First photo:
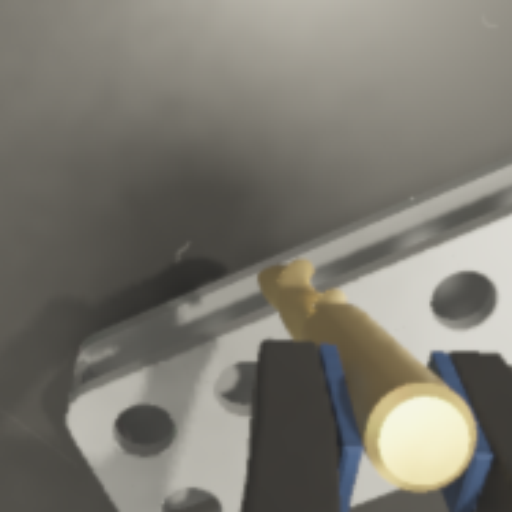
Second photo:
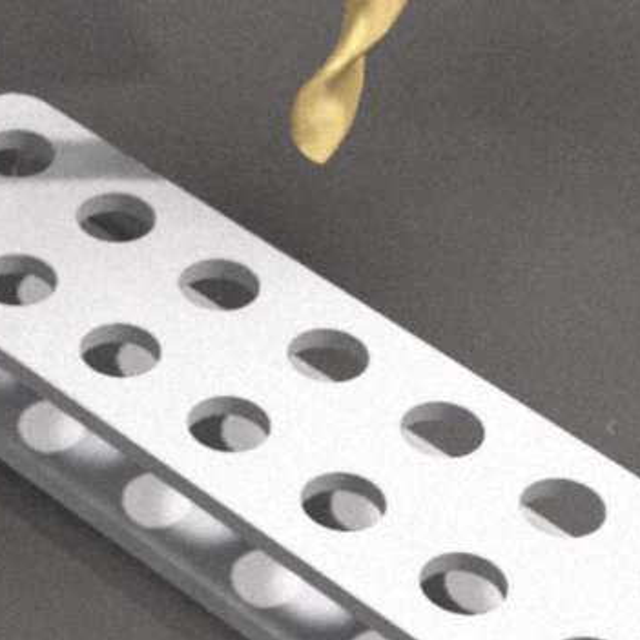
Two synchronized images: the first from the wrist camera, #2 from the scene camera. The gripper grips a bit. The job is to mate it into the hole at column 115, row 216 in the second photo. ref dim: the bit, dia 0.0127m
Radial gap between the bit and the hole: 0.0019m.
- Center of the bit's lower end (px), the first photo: (284, 276)
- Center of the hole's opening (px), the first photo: (247, 389)
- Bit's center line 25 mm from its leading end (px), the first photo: (304, 299)
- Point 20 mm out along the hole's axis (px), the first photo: (254, 438)
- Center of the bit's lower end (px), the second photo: (308, 144)
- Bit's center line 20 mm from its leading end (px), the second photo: (342, 66)
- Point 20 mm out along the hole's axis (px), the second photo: (121, 141)
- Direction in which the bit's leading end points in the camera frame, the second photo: [-0.25, 0.73, 0.64]
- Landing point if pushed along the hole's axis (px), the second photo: (301, 197)
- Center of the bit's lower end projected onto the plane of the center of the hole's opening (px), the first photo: (276, 249)
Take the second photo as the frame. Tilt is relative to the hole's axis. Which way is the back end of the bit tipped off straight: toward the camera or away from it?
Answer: The back end is tipped away from the camera.
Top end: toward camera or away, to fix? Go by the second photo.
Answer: toward
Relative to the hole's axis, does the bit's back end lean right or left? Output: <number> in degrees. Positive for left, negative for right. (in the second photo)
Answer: -15
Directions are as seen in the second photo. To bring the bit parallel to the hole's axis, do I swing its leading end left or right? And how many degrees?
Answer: 15 degrees right
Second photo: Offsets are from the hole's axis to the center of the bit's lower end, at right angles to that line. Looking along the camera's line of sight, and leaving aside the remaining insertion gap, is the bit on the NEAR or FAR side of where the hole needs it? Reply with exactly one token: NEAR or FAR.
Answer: FAR
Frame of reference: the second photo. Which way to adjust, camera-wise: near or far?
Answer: Near.
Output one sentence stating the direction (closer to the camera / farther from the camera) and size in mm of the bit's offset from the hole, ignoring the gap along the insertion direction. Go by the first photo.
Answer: The bit is 37 mm closer to the camera.
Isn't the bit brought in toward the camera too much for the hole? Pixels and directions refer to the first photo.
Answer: Yes
